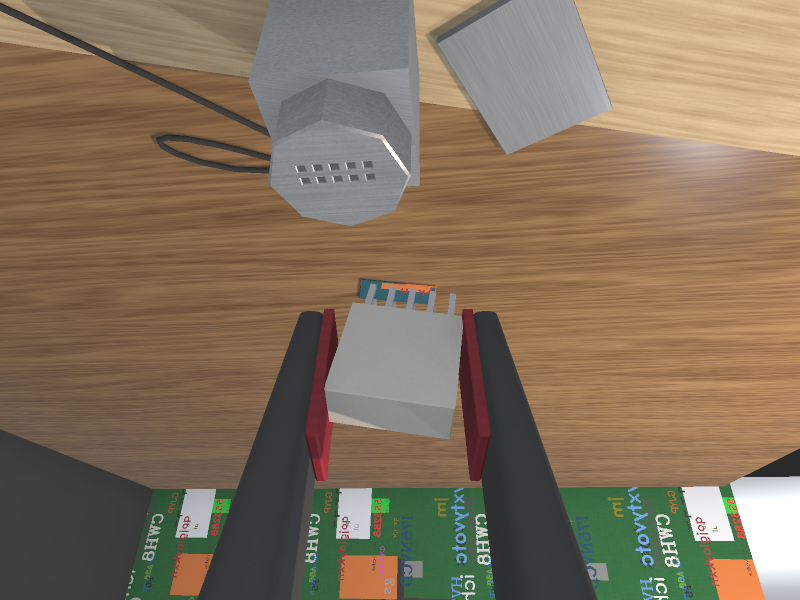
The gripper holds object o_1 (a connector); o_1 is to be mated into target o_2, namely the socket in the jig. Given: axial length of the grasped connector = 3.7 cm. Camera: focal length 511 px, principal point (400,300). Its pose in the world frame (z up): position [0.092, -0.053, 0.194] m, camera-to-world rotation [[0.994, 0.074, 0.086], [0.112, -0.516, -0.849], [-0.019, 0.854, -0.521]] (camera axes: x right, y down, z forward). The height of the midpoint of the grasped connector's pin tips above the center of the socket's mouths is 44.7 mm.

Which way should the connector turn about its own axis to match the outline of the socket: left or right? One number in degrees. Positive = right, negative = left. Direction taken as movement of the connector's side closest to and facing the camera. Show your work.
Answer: Across its leading end, its midline runs from (370,293) to (455,303)
Matched to the socket, that would run from (371,296) to (455,300)
So it's rolled about 6° right
Final answer: -6
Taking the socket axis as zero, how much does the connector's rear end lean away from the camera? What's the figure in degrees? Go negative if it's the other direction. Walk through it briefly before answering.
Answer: If it were straight, the connector would be seen about 58° from end-on
It's seen about 42° from end-on
Its rear end leans 58 - 42 = 16° closer to the camera, so its leading end points farther from the camera
Final answer: -16
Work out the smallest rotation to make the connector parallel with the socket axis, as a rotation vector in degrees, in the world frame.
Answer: [16, 10, 0]
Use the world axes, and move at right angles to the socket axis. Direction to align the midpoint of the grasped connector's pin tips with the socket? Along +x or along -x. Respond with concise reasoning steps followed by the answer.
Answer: Move right ≈ -23.4 mm, along [1.00, 0.02, 0.00]
Move farther from the camera ≈ 2.9 mm, along [0.02, -1.00, 0.00]
x: -23.4 × 1.0 + 2.9 × 0.02 = -23.3 mm
Final answer: -x
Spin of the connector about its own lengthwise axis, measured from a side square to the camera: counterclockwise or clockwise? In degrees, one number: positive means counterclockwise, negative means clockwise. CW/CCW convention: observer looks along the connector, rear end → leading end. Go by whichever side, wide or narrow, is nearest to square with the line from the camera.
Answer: +6
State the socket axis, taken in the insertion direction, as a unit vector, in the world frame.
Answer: [0.00, 0.00, -1.00]
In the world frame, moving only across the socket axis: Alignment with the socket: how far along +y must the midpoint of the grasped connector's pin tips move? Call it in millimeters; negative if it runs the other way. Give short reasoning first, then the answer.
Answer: Move right ≈ -23.4 mm, along [1.00, 0.02, 0.00]
Move farther from the camera ≈ 2.9 mm, along [0.02, -1.00, 0.00]
y: -23.4 × 0.02 + 2.9 × -1.0 = -3.4 mm
Final answer: -3.4
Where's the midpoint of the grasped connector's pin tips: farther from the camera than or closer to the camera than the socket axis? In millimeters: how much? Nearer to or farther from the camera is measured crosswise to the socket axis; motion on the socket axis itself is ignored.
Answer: 2.9 mm closer
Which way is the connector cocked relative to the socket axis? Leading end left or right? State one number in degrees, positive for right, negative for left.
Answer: +9
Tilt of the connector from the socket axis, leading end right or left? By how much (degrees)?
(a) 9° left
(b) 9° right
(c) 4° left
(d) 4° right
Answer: b
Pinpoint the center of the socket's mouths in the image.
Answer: (336,173)
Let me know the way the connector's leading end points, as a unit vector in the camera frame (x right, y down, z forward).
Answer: [0.15, -0.66, 0.74]
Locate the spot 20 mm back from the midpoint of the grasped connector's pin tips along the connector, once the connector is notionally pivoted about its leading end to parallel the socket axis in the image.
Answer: (412,370)
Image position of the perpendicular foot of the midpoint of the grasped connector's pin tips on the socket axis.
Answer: (321,298)
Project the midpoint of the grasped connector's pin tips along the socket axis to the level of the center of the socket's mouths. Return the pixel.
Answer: (413,172)
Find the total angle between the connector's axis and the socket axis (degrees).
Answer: 19
